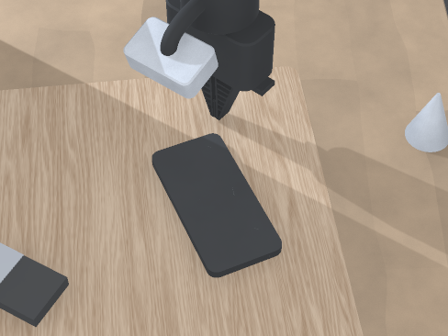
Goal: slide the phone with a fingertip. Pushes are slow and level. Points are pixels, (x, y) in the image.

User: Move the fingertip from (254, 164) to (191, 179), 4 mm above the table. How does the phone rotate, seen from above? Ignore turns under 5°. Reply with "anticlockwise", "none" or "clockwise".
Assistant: anticlockwise

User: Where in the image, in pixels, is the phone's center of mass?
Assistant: (214, 201)

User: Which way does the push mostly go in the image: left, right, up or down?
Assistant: left
